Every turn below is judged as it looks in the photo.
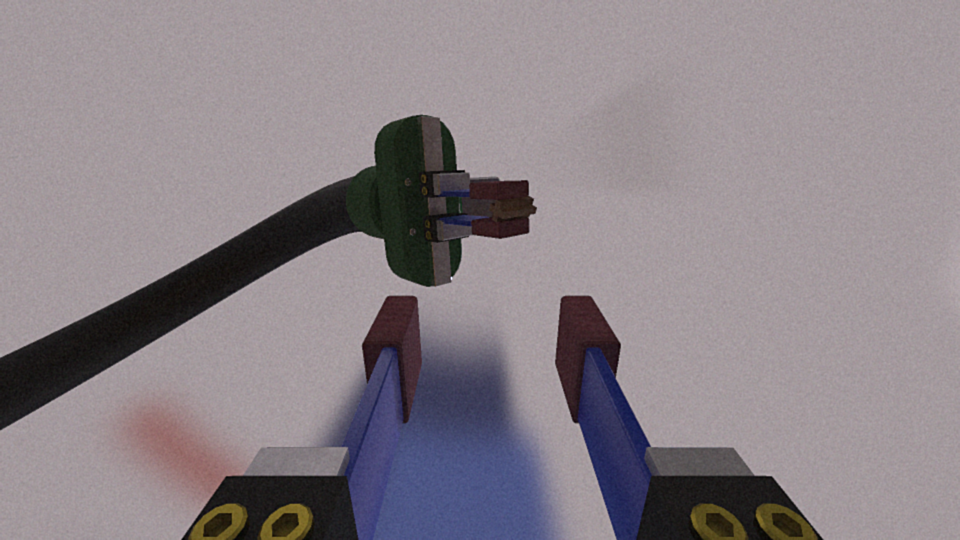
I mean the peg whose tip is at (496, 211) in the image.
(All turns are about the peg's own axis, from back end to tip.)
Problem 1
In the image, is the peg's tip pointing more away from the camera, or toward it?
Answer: Toward
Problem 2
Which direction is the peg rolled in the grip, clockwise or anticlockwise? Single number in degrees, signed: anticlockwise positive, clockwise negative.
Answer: -21
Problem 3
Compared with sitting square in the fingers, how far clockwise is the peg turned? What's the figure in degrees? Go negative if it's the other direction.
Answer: 21
